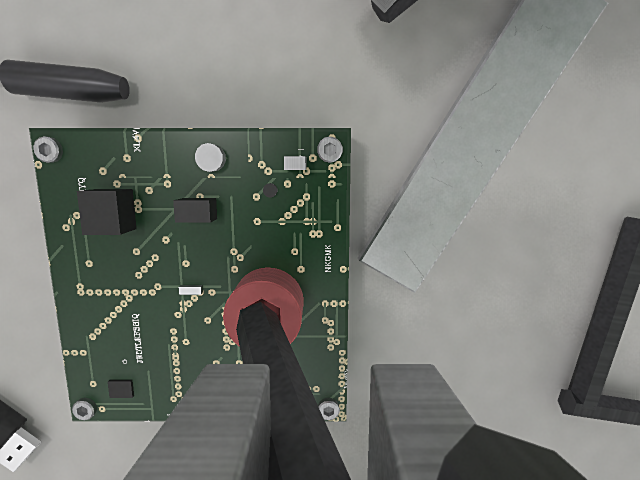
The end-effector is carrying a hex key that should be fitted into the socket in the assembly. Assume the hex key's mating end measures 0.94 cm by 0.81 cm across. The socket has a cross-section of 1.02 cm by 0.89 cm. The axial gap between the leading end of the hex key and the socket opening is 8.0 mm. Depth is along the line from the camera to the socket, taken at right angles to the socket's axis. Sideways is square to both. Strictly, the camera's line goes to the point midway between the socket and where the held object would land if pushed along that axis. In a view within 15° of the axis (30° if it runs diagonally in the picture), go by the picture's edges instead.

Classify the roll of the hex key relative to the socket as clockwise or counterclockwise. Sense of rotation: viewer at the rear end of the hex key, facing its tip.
Clockwise
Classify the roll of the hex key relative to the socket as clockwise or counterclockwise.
Clockwise
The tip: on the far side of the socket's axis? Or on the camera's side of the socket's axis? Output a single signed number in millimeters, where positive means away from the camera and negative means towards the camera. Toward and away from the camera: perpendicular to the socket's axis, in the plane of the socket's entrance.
-2.9
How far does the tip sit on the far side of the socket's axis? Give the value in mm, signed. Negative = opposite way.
-2.9
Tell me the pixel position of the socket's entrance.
(262, 318)
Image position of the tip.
(256, 320)
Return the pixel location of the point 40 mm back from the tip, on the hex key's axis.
(302, 463)
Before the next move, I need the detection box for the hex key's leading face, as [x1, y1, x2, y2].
[239, 304, 272, 335]
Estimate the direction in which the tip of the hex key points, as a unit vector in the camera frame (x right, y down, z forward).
[-0.30, -0.25, 0.92]
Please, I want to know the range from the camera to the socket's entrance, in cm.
9.5 cm
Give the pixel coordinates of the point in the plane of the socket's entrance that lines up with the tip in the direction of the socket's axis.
(261, 306)
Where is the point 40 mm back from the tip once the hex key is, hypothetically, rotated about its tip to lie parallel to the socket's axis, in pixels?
(199, 457)
